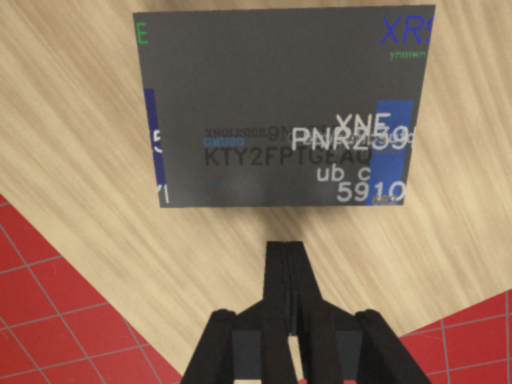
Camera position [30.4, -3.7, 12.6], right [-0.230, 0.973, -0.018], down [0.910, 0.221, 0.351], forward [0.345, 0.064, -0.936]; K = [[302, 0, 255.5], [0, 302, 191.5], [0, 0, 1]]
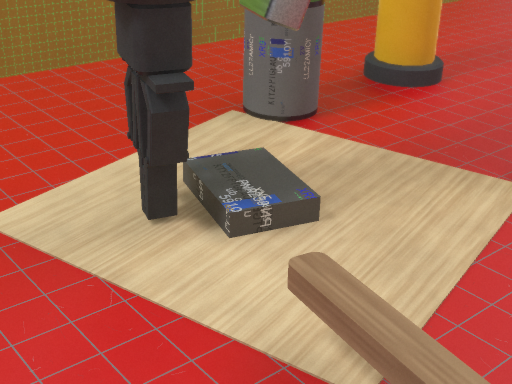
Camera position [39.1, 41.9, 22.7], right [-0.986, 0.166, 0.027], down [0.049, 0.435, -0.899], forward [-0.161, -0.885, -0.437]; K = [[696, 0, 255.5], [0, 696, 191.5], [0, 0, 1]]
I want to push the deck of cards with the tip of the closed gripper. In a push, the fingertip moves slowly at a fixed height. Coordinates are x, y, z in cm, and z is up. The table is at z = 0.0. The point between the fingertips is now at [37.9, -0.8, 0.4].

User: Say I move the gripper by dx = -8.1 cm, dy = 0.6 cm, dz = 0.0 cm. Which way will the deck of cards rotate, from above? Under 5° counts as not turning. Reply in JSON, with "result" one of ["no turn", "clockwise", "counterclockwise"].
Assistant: {"result": "counterclockwise"}

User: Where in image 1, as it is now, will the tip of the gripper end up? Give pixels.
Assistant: [354, 86]

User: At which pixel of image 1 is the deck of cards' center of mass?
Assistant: [279, 115]
